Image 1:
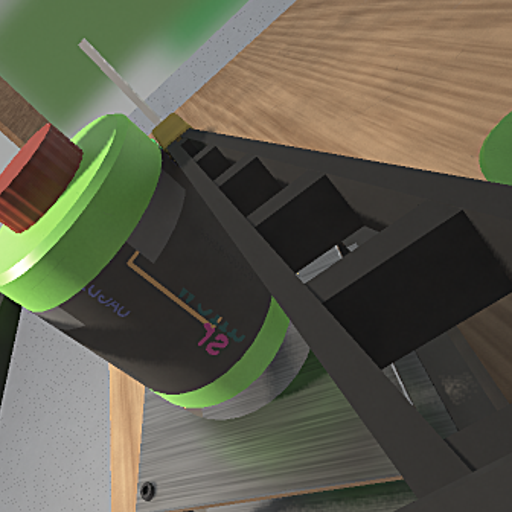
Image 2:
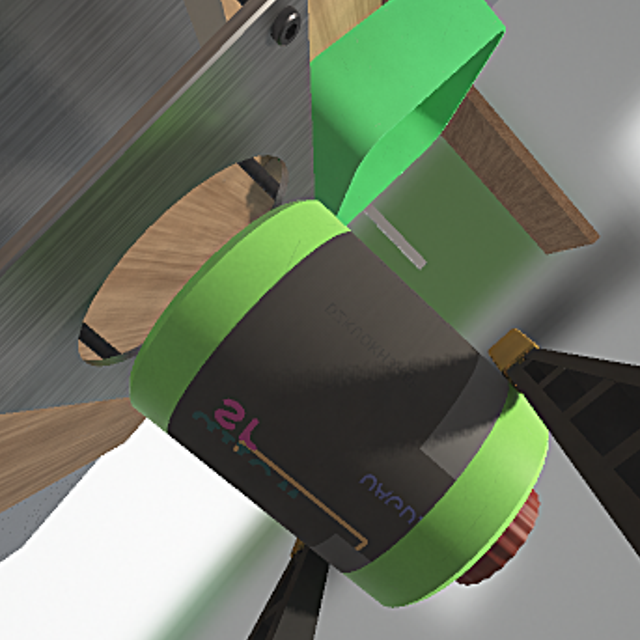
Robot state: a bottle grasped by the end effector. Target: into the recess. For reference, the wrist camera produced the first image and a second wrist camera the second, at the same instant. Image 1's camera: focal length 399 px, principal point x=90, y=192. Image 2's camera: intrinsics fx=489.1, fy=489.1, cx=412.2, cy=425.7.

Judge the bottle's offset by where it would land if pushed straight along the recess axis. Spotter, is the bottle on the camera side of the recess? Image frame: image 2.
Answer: Yes

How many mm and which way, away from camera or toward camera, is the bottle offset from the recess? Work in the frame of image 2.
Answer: 3 mm toward the camera.

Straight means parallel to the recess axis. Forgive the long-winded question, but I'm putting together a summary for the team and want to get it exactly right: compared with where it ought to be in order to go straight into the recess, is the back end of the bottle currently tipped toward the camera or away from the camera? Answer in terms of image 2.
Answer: Toward

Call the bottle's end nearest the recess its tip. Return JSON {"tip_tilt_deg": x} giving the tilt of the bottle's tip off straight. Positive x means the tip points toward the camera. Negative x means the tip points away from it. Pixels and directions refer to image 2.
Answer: {"tip_tilt_deg": -3}
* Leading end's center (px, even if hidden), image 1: x=211, y=317
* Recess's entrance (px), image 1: x=229, y=329
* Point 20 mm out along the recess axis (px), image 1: x=193, y=298
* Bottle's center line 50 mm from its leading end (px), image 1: x=106, y=236
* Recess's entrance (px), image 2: x=194, y=267
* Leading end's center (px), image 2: x=229, y=304
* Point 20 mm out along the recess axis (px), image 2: x=261, y=329
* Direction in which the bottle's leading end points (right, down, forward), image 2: [-0.74, -0.65, -0.16]
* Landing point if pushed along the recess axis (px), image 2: x=189, y=267
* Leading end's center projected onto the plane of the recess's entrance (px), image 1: x=231, y=335
